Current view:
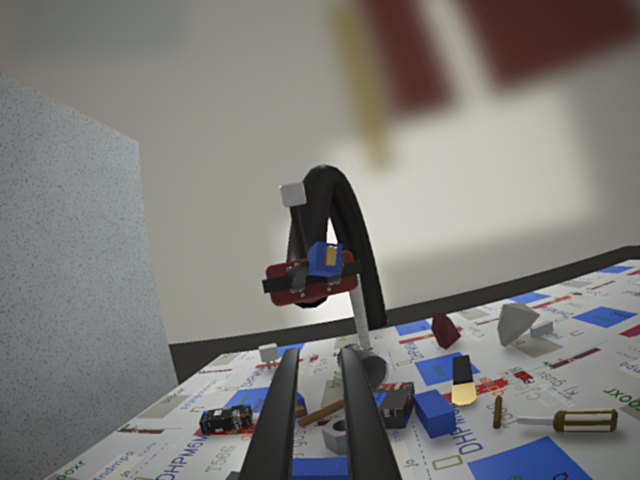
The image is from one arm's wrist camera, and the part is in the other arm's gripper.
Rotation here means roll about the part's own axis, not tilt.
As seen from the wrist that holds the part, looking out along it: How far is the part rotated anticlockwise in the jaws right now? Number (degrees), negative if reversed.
17
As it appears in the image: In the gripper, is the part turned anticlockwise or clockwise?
Clockwise
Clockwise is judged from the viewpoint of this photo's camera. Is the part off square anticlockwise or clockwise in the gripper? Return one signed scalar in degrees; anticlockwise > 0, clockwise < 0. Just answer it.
-17
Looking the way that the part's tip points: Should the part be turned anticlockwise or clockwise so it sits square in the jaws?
Clockwise
